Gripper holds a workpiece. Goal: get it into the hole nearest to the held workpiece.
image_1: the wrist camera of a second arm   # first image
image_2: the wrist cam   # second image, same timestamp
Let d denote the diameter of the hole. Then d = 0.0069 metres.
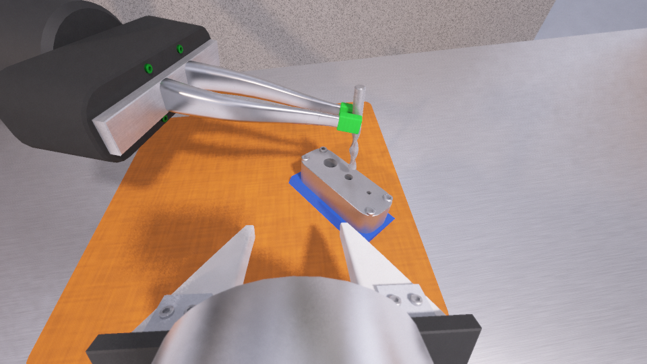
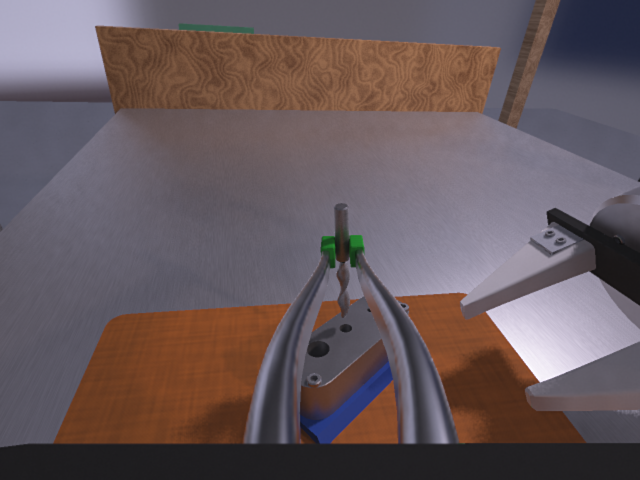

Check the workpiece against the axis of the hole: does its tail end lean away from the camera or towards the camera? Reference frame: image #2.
towards

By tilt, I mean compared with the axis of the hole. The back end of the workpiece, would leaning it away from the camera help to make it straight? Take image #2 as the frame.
Yes

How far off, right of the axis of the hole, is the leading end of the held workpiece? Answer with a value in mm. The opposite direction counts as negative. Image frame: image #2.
-1
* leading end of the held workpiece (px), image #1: x=351, y=168
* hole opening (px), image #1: x=348, y=177
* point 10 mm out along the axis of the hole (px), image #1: x=350, y=167
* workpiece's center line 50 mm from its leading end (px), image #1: x=358, y=107
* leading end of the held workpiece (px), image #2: x=343, y=314
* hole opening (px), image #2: x=345, y=328
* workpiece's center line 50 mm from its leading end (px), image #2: x=341, y=232
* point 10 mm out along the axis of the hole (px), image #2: x=345, y=313
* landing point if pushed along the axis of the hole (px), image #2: x=344, y=326
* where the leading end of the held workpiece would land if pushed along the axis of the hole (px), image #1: x=350, y=176
